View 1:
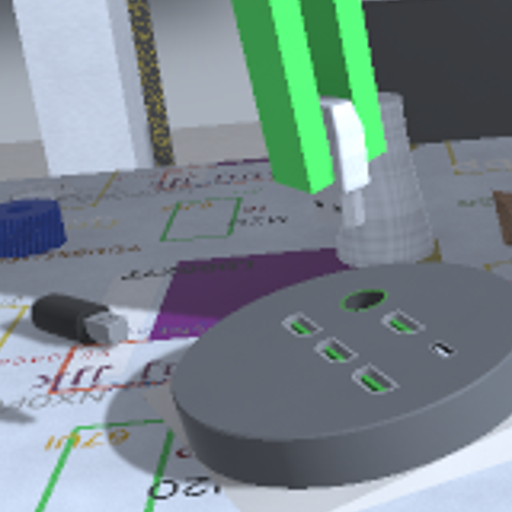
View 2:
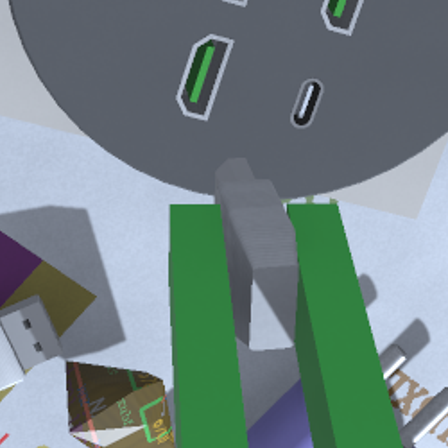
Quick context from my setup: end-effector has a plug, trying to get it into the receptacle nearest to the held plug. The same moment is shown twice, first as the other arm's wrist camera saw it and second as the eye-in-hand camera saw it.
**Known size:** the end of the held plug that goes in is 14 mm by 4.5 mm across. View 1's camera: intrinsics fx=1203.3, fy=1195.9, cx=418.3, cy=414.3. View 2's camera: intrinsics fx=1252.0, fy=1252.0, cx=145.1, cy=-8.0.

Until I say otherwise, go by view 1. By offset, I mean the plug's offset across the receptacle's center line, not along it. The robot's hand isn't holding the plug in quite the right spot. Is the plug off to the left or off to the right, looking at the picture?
It's off to the right.
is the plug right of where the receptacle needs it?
yes
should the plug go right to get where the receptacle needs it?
no
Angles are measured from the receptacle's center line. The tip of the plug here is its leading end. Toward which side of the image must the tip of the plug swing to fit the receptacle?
Right
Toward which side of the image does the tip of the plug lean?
Left
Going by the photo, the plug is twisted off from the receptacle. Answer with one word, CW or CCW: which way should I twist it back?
CW
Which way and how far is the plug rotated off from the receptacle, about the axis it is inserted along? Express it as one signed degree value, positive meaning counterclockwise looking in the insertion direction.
+16.8°
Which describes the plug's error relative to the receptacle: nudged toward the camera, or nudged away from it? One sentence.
It's nudged toward the camera.
